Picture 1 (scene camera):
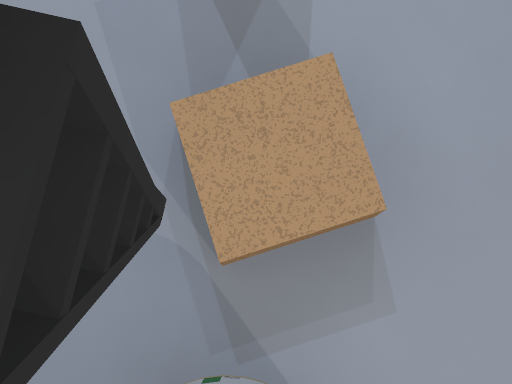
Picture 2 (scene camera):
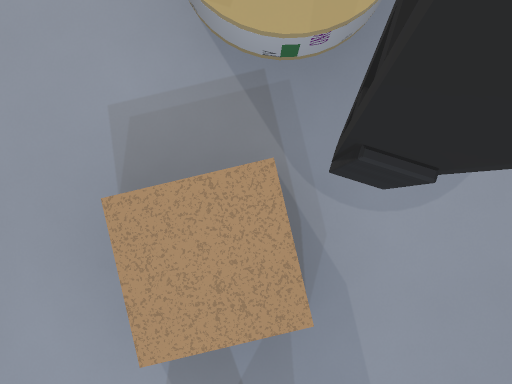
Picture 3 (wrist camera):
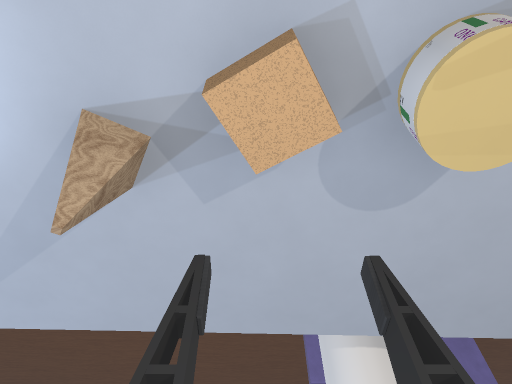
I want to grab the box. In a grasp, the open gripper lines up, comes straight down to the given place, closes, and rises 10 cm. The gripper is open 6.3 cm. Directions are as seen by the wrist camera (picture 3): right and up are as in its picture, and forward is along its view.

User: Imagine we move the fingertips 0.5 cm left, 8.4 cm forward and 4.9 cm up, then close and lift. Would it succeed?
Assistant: No

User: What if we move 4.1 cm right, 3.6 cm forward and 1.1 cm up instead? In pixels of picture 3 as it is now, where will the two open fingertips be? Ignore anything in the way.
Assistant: [300, 228] and [423, 229]

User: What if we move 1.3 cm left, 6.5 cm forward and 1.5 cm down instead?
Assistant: [202, 268] and [309, 268]
